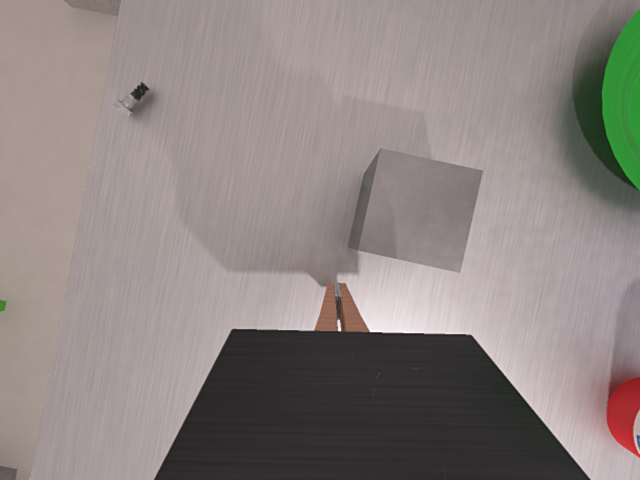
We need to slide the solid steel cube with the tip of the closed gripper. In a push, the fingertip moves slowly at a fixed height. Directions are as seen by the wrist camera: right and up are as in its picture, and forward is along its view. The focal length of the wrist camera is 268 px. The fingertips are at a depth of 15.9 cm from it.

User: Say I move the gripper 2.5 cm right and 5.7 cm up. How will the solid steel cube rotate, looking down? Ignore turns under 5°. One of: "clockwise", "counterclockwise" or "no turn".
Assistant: clockwise

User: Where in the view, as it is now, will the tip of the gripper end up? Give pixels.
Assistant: (378, 197)

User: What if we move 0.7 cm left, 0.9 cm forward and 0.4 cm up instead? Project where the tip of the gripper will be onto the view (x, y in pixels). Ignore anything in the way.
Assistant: (324, 283)

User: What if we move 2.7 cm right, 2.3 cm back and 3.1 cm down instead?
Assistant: (390, 362)

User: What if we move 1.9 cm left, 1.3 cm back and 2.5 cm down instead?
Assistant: (302, 344)

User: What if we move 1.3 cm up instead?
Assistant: (335, 271)
